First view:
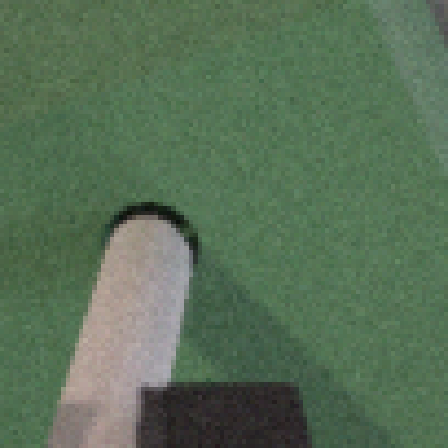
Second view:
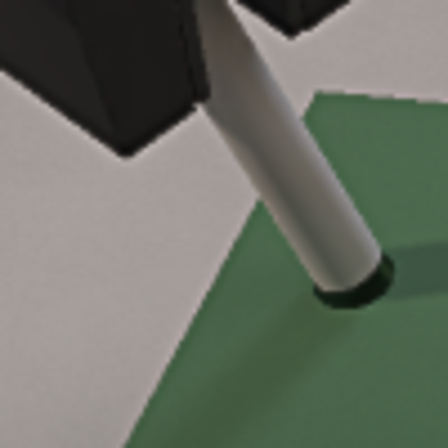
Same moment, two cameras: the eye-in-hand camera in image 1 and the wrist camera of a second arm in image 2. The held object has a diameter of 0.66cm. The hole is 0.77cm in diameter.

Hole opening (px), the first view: (150, 247)
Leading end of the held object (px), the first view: (149, 260)
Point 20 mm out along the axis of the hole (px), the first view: (143, 447)
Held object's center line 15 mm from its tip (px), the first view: (122, 365)
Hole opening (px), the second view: (354, 279)
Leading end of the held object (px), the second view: (347, 265)
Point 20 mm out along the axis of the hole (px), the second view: (296, 115)
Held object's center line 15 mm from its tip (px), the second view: (271, 144)
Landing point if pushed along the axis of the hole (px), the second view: (352, 278)
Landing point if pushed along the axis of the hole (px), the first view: (149, 245)
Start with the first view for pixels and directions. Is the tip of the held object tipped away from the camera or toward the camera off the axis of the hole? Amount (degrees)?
Away, 10.9°
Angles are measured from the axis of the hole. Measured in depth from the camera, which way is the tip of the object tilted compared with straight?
Away from the camera
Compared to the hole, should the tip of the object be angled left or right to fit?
Left.
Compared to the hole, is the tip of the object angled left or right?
Right.
